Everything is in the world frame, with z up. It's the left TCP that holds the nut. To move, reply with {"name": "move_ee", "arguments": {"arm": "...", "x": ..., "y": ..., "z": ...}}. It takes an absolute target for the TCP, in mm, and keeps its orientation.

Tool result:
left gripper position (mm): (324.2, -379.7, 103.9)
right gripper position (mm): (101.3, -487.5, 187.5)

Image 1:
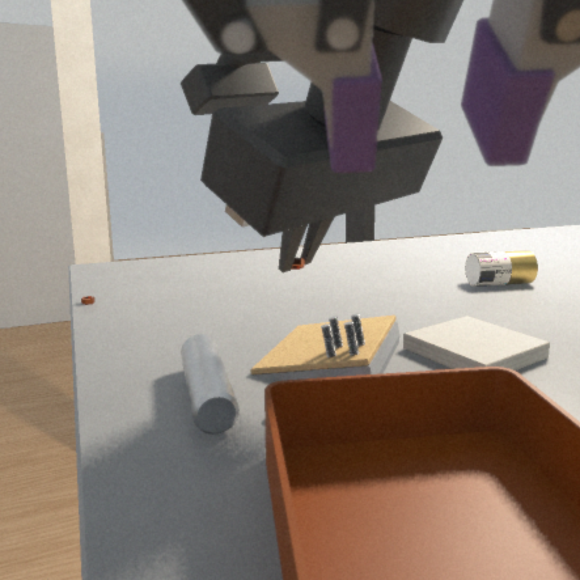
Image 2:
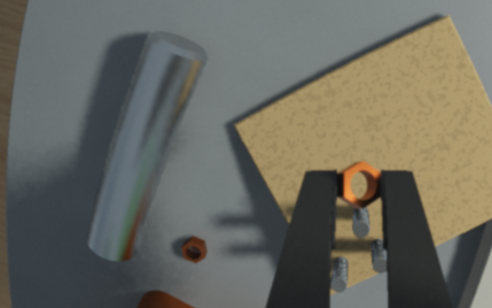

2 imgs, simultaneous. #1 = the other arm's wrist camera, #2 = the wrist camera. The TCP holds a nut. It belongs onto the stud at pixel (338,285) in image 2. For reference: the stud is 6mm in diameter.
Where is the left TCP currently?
(324.2, -379.7, 103.9)
